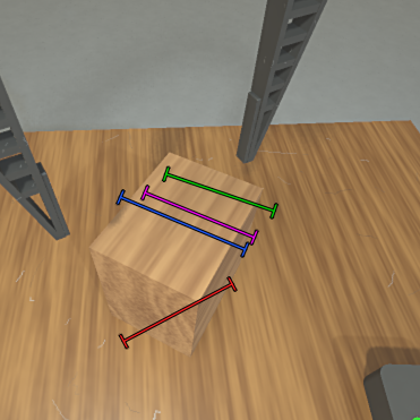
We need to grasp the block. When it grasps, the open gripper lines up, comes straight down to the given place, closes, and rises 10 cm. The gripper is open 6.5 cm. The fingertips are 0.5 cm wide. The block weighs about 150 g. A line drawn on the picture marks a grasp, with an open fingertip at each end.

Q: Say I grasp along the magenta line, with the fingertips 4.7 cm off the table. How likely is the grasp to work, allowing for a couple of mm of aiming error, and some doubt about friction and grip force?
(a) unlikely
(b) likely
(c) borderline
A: b
